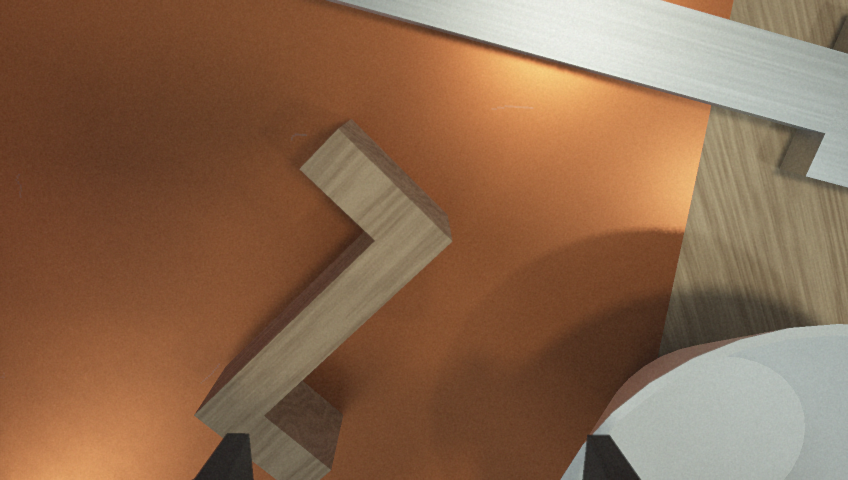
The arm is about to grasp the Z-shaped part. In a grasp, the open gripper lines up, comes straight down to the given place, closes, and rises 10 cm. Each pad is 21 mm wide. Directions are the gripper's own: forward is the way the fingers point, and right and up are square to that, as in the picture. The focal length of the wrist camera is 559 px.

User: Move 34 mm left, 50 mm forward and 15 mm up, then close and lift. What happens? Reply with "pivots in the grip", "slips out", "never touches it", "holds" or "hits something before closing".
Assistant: holds
